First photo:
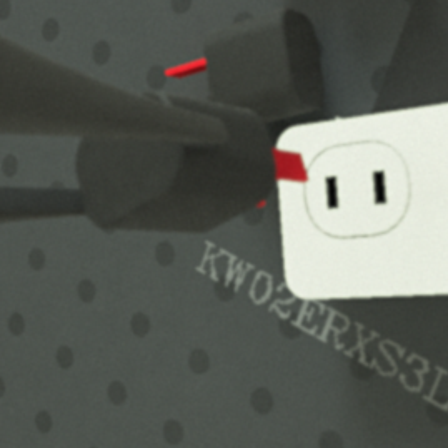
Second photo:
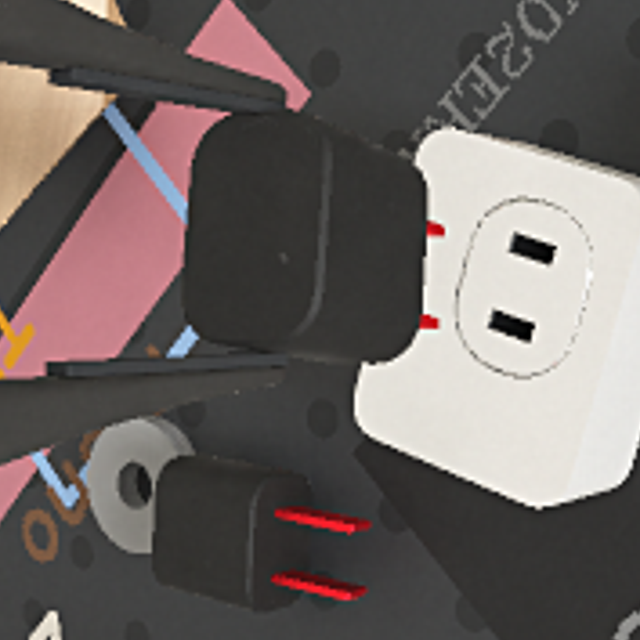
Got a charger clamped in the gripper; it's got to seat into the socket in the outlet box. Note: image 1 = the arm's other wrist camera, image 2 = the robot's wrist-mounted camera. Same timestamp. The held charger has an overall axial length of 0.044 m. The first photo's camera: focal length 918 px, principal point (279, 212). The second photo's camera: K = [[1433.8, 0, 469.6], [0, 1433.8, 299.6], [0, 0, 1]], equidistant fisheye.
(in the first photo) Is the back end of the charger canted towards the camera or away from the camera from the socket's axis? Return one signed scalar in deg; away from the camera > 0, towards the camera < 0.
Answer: 9
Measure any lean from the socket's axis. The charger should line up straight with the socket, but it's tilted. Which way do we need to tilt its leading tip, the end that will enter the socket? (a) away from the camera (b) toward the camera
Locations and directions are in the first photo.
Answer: a
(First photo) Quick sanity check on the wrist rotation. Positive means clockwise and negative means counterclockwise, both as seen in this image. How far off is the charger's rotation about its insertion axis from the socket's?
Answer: -17°
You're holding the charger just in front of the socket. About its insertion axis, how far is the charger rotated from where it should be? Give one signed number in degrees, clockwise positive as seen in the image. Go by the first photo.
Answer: -17°
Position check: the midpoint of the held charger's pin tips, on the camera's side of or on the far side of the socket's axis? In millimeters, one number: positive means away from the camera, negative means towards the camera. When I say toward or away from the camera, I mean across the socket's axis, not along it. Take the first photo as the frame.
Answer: 2
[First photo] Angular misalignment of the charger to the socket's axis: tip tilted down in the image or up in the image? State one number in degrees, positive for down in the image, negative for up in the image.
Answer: 3
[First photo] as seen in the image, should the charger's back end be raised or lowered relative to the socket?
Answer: it should be lowered.
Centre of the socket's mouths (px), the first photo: (355, 190)
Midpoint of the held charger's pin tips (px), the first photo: (281, 180)
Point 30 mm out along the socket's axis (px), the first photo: (293, 187)
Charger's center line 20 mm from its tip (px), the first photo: (216, 172)
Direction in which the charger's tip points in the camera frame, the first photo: [0.63, 0.05, 0.77]
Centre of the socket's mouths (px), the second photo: (521, 287)
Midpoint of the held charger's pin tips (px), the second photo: (423, 277)
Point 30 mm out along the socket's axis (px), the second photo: (419, 286)
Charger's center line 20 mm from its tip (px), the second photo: (353, 256)
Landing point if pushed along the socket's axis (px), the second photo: (532, 280)
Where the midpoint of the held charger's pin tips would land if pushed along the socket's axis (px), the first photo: (348, 184)
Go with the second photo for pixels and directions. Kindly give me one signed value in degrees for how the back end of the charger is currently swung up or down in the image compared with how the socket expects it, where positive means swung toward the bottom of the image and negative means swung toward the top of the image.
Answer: -7°
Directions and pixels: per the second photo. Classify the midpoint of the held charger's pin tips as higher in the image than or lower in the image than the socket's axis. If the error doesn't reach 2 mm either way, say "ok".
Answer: ok
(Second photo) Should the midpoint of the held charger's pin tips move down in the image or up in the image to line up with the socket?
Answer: Down
